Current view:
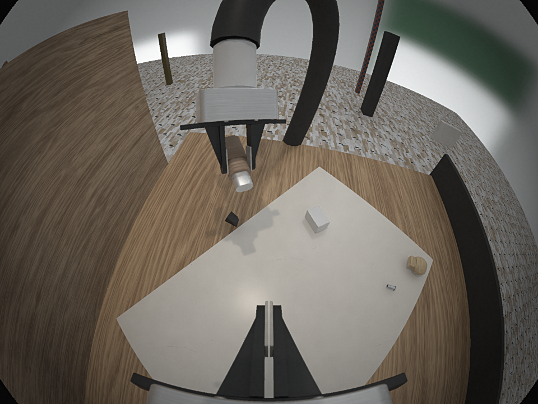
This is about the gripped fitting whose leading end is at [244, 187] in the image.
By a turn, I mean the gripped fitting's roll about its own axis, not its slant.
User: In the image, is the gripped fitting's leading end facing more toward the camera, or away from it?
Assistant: Toward
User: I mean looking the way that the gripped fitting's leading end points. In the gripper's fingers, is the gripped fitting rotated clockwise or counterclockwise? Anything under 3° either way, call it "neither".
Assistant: Clockwise
